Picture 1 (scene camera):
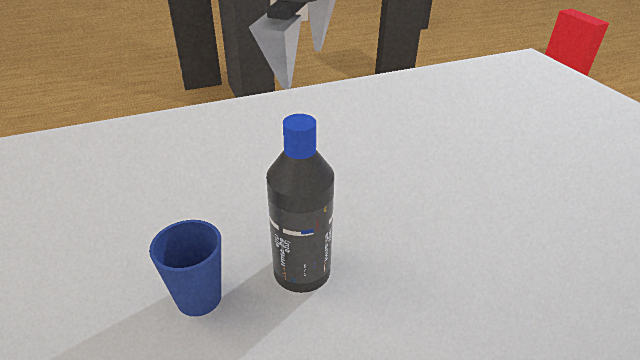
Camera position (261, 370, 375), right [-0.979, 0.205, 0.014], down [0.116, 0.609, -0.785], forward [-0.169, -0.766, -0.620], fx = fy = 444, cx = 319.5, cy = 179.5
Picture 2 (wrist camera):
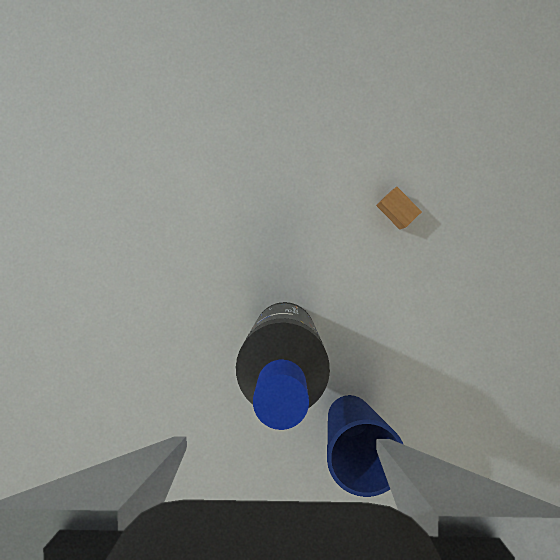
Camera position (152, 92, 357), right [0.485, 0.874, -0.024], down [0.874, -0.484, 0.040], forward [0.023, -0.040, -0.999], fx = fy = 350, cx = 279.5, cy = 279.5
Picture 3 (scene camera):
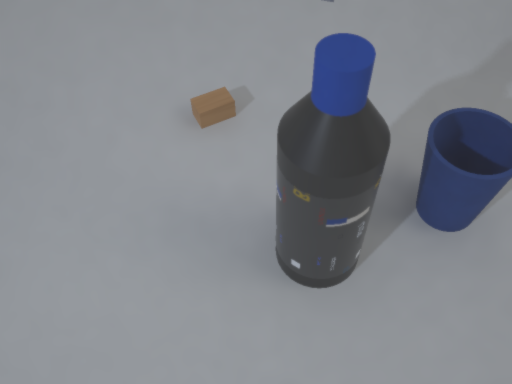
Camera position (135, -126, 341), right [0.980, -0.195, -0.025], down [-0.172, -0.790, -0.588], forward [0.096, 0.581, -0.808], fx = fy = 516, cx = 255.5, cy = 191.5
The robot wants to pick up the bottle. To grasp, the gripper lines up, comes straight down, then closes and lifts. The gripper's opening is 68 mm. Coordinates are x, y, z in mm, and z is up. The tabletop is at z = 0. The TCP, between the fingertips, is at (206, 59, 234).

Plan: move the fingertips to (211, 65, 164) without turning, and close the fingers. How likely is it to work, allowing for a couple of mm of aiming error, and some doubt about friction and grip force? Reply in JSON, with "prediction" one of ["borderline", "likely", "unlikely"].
{"prediction": "likely"}
